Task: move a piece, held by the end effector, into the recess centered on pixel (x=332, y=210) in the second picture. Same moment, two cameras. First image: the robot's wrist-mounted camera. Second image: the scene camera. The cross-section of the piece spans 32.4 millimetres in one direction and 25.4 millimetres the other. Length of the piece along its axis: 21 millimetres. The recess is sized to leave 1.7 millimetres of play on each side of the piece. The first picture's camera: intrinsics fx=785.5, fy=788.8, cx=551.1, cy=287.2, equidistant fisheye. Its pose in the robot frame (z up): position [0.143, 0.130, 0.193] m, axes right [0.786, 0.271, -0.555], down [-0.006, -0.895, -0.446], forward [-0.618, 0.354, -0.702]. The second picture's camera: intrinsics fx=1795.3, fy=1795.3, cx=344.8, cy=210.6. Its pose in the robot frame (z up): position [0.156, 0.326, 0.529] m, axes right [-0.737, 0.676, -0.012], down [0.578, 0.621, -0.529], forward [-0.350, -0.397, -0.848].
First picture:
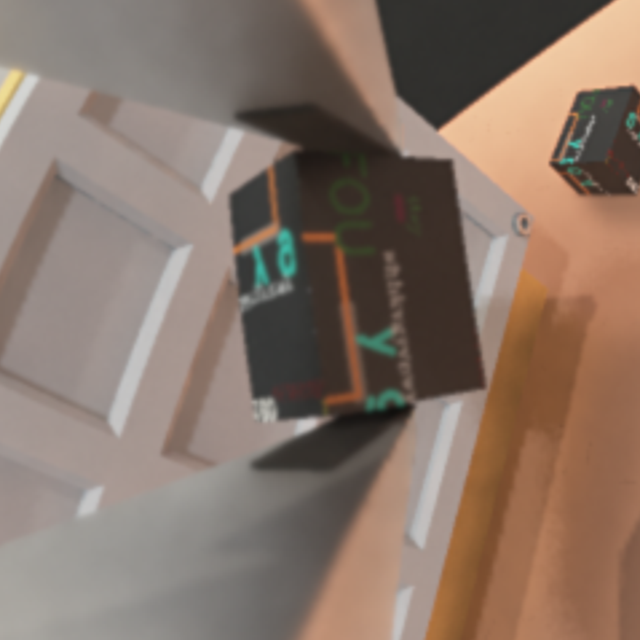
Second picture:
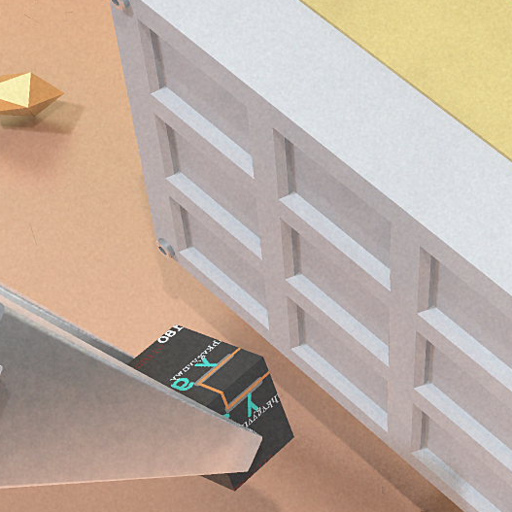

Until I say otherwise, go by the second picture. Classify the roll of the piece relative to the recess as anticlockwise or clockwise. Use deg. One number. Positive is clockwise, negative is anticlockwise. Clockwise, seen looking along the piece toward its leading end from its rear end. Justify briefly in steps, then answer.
Across its leading end, its midline runs from (218, 339) to (250, 418)
Matched to the recess, that would run from (237, 351) to (232, 407)
So it's rolled about 29° anticlockwise
=> -29
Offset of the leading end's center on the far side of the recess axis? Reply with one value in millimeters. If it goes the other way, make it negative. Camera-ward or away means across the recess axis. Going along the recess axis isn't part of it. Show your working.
The second picture: leading end at (234, 379), recess at (332, 210)
The first picture: leading end at (316, 301), recess at (82, 299)
Let g be the gap along the axis, d the offset away from the second picture's camera, and s the offset downward in the second picture
s ≈ 15.0 mm
In the second picture it looks 45.6 mm out along the axis: 0.93 g + 0.37 d - 0.01 s = 45.6
In the first picture it looks 5.5 mm across the axis (down is positive): 0.84 d - 0.54 s = 5.5
Solving: g = 42.8 mm, d = 16.2 mm
=> 16.2
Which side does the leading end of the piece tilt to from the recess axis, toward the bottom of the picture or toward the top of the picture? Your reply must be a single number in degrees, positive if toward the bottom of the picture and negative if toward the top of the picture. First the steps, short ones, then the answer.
Leading end at (234, 379)
10 mm back along its center line: (206, 404)
If it were straight, that would be at (205, 406)
The difference has a component of 1.0 px toward the top of the picture
At about 4.11 px/mm, that's 1.0 / 4.11 = 0.2 mm
Its rear end leans asin(0.2 / 10) = 1° that way, so its leading end points toward the bottom of the picture
=> 1
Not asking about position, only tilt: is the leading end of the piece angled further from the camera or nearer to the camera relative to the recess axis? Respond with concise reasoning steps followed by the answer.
Leading end at (234, 379)
10 mm back along its center line: (206, 404)
If it were straight, that would be at (205, 406)
The difference has a component of 1.7 px nearer to the camera
At about 1.04 px/mm, that's 1.7 / 1.04 = 1.6 mm
Its rear end leans asin(1.6 / 10) = 9° that way, so its leading end points further from the camera
=> further
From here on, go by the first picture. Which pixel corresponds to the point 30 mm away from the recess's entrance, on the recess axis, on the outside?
(147, 289)
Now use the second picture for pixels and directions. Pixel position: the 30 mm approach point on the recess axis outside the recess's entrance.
(245, 287)
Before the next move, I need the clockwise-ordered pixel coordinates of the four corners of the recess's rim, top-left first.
(278, 136), (385, 222), (384, 282), (283, 199)
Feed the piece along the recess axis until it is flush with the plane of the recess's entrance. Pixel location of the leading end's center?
(354, 270)
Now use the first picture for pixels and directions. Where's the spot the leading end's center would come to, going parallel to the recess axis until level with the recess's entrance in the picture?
(188, 312)
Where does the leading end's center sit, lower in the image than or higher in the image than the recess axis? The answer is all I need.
lower
